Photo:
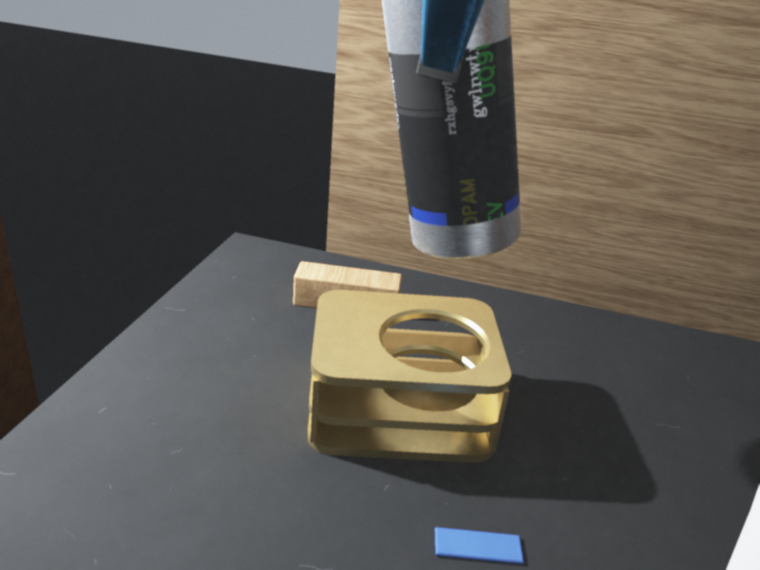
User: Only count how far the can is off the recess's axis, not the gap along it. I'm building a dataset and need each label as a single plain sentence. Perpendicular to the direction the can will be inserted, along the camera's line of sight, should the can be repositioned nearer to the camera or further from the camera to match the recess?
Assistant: It should be repositioned nearer to the camera.

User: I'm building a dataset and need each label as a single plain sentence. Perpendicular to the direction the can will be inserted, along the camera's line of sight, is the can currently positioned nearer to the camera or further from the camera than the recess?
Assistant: It is positioned further from the camera.

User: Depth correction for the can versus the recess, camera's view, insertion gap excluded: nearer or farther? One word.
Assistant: nearer

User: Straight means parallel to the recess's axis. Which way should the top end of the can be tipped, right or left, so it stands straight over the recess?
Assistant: It should be tipped right.

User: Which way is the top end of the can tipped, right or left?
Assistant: It's tipped left.

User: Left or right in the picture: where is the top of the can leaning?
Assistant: Left

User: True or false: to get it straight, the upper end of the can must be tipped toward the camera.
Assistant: True

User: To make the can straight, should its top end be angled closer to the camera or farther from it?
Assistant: It should be angled closer to the camera.

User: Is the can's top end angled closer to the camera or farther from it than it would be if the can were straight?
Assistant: It's angled farther from the camera.

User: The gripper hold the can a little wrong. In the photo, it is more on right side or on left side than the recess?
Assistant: Right side

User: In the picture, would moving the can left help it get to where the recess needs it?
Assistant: Yes

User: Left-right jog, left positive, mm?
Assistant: 9.4 mm
